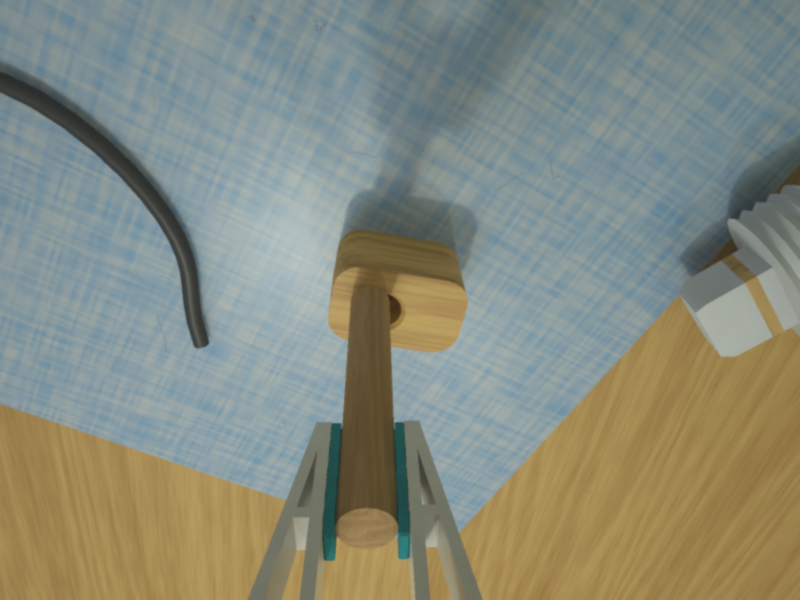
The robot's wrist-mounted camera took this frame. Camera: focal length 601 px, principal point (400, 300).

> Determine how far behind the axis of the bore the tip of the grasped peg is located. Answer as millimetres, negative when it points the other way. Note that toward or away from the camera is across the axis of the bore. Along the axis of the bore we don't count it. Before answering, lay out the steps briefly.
Tip at (369, 302), bore at (382, 312)
Gap along the axis ≈ 3.1 mm
Pushed straight in, it lands at (370, 297)
Its miss has a component of 14.5 px toward the viewer
Scale that way ≈ 2.45 px/mm
Offset = 14.5 / 2.45 = 5.9 mm
Answer: -5.9

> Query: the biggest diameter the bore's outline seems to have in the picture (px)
38 px

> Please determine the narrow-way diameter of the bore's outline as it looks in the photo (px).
32 px

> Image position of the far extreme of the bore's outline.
(382, 328)

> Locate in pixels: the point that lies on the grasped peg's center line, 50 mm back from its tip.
(368, 399)

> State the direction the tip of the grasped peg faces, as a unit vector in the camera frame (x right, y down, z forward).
[-0.04, -0.52, 0.85]

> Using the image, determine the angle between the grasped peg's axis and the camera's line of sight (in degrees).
32°

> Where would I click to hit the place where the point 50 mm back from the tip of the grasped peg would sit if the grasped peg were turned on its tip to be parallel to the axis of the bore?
(368, 399)

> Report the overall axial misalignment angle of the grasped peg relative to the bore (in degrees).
0°
